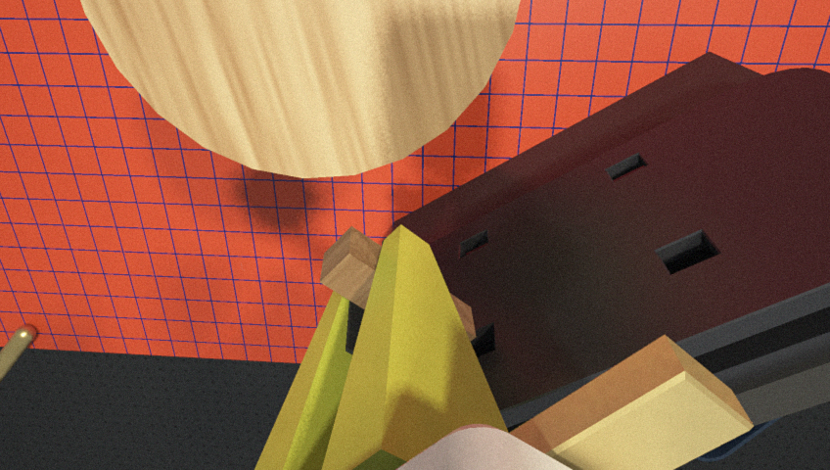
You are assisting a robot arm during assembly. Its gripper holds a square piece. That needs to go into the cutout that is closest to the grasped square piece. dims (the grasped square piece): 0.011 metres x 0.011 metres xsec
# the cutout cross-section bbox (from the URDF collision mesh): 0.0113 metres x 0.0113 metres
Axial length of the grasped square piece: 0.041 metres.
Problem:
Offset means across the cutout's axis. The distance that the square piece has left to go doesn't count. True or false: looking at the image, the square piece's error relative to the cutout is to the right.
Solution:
False

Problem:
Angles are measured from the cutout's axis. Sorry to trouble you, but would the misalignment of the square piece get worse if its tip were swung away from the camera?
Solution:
Yes

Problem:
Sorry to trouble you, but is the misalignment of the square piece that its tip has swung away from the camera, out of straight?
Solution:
Yes

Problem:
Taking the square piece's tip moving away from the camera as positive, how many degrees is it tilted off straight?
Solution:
5°

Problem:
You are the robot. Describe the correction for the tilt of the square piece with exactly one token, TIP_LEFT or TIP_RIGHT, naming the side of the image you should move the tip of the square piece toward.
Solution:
TIP_LEFT

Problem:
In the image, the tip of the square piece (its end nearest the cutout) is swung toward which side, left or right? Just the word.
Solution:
right
